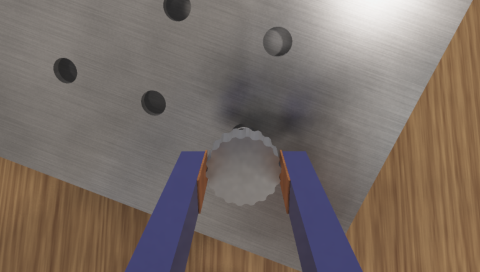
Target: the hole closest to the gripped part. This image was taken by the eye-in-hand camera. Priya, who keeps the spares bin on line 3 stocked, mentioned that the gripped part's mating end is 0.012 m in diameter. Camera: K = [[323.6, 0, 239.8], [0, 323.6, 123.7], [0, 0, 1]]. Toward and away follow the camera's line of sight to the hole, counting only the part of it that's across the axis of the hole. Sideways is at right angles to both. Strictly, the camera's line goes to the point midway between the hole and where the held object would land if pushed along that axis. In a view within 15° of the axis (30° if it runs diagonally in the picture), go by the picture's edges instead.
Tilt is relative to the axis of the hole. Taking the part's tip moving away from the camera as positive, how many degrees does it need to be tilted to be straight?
-3°
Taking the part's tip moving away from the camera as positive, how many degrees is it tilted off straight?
3°
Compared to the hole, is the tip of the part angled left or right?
Left.
